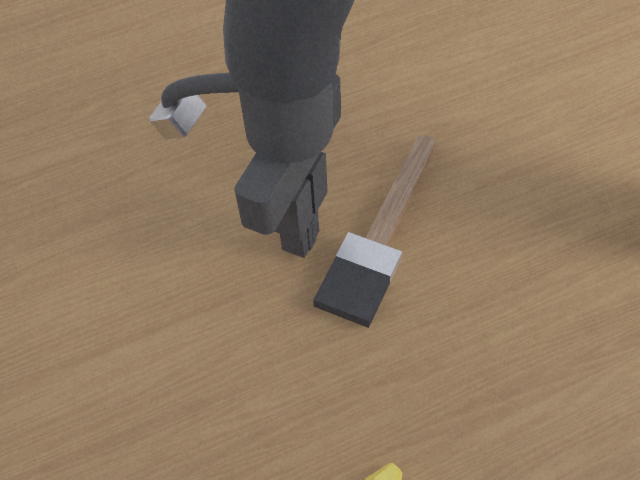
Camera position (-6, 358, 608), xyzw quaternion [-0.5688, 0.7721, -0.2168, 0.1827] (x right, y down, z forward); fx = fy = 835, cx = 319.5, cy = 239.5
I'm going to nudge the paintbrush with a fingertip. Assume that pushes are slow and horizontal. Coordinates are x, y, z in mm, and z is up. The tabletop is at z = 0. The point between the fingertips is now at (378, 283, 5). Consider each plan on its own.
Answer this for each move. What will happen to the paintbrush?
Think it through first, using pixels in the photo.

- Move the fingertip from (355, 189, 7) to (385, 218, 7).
Center of mass: (377, 241)
Path: (413, 233) to (369, 214)
Looking along the push, its line passes 22 mm right of the center of mass.
Pushing on the right turns it counterclockwise.
Answer: It slides, and turns counterclockwise by about 25° (seen from above).

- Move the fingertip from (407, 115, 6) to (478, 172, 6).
Center of mass: (377, 241)
Path: (470, 166) to (385, 124)
Looking along the push, its line passes 114 mm right of the center of mass.
Pushing on the right turns it counterclockwise.
Answer: It slides, and turns counterclockwise by about 25° (seen from above).

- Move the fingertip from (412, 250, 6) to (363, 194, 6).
Center of mass: (377, 241)
Path: (326, 200) to (404, 227)
Looking along the push, its line passes 23 mm left of the center of mass.
Pushing on the left turns it clockwise.
Answer: It slides, and turns clockwise by about 25° (seen from above).

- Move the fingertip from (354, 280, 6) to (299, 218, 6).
Center of mass: (377, 241)
Path: (312, 262) to (403, 296)
Looking along the push, its line passes 41 mm right of the center of mass.
Pushing on the right turns it counterclockwise.
Answer: It slides, and turns counterclockwise by about 35° (seen from above).

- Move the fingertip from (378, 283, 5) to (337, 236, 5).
Center of mass: (377, 241)
Path: (300, 240) to (368, 265)
Looking along the push, its line passes 25 mm right of the center of mass.
Pushing on the right turns it counterclockwise.
Answer: It slides, and turns counterclockwise by about 20° (seen from above).
